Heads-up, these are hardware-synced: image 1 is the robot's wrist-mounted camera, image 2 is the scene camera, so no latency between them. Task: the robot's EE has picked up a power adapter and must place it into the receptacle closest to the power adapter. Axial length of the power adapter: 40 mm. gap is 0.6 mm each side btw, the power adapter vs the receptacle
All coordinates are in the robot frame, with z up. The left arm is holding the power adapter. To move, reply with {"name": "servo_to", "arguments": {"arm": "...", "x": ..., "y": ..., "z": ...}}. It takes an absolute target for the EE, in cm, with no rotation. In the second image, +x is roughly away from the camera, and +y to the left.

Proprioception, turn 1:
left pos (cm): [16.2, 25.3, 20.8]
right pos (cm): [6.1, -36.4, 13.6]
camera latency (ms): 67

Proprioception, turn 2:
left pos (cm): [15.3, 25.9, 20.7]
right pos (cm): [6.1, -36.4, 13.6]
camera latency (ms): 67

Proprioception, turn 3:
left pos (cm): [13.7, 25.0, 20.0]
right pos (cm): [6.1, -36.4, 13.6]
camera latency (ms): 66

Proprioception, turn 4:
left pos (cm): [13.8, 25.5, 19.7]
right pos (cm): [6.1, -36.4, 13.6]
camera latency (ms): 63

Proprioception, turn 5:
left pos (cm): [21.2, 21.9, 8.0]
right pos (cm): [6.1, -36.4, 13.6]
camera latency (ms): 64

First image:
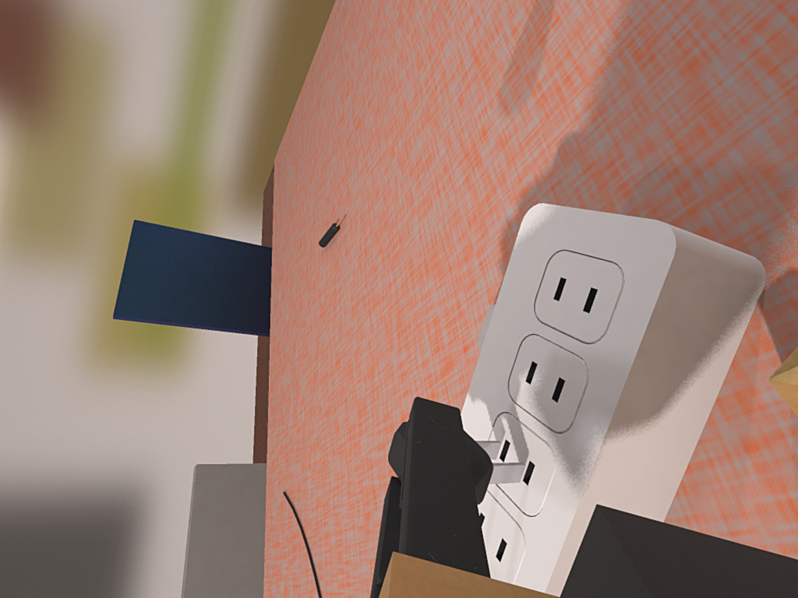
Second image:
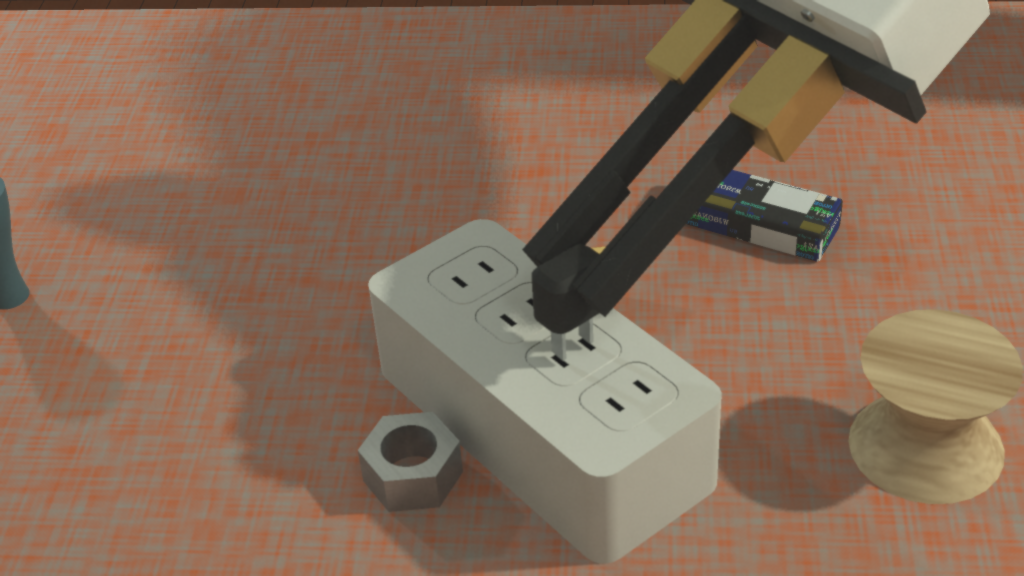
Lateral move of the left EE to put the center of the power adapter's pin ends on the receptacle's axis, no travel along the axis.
{"name": "servo_to", "arguments": {"arm": "left", "x": 21.2, "y": 21.9, "z": 8.0}}
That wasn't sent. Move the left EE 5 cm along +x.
{"name": "servo_to", "arguments": {"arm": "left", "x": 26.2, "y": 21.9, "z": 8.0}}
